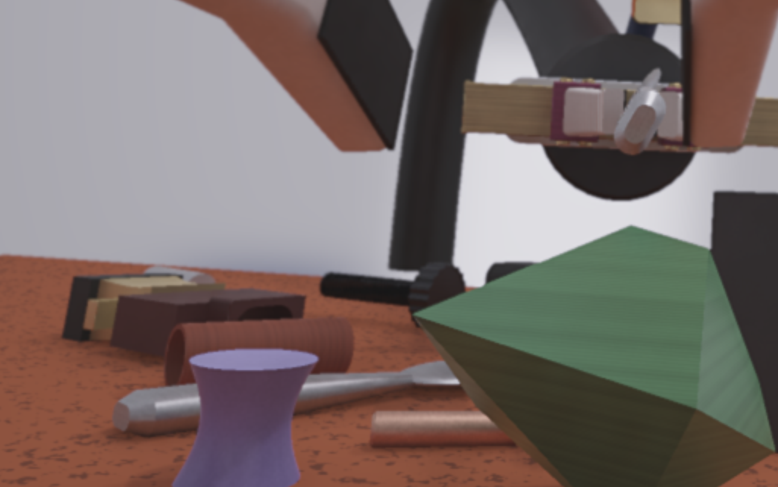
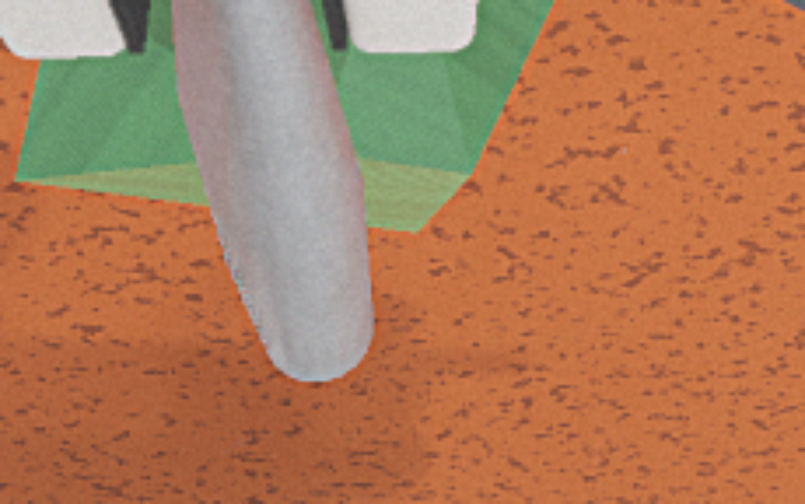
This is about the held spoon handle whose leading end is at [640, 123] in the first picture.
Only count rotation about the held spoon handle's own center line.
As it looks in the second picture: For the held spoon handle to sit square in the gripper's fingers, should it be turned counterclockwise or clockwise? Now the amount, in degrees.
27 deg clockwise
